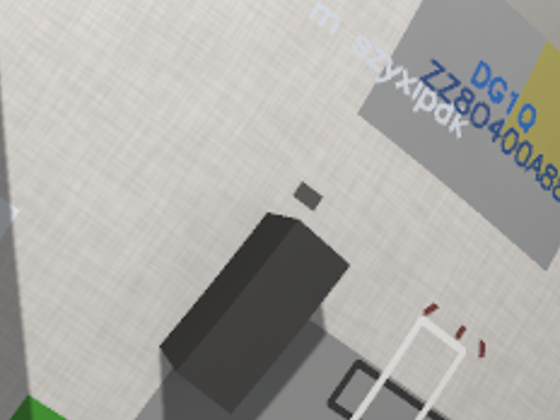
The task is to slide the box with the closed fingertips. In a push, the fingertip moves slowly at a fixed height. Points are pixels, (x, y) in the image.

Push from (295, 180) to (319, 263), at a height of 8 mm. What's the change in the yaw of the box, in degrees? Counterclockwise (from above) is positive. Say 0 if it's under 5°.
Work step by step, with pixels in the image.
In the image, it goes mostly down.
The center of mass is at (251, 308). Projected to the push's height, it's at (243, 303).
The push's line passes right of the center of mass.
Pushing down, right of the center of mass, turns it clockwise.
Answer: -25
